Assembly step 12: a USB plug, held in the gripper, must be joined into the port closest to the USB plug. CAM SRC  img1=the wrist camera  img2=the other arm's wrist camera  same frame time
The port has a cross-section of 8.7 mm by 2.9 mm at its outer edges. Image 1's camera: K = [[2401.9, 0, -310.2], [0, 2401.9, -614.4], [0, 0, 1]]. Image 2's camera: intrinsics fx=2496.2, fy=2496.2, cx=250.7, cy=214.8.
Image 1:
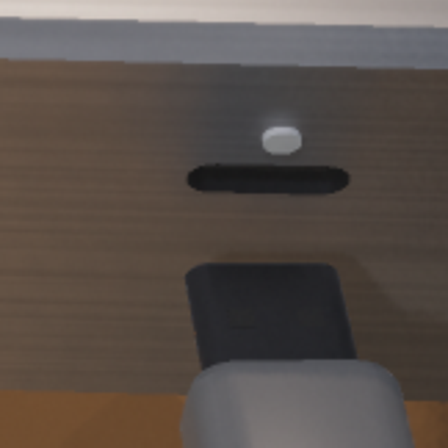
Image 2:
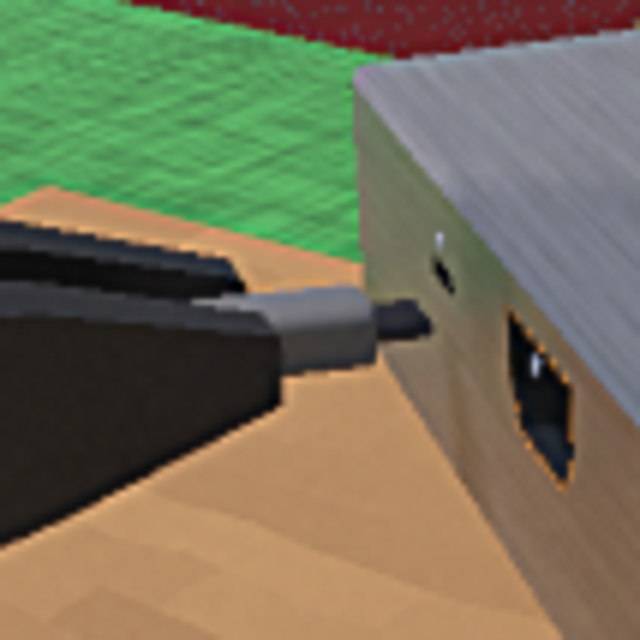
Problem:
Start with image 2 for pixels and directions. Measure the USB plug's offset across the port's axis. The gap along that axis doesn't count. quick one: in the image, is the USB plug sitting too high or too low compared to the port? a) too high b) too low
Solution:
b
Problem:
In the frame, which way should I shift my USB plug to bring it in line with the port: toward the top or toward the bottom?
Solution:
top
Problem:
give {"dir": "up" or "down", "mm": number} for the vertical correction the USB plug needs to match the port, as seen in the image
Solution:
{"dir": "up", "mm": 5}
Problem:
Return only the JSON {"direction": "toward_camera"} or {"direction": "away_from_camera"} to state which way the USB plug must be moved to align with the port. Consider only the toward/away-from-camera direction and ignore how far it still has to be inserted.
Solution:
{"direction": "toward_camera"}
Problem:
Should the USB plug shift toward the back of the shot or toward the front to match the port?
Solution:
Toward the front
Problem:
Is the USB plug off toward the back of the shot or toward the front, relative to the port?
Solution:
Toward the back
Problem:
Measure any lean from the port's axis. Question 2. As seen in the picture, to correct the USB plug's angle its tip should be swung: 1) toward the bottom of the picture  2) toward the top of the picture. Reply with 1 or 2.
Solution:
2
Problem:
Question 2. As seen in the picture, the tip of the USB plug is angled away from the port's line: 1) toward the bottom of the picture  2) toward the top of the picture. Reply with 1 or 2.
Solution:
1
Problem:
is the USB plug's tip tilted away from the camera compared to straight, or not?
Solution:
yes
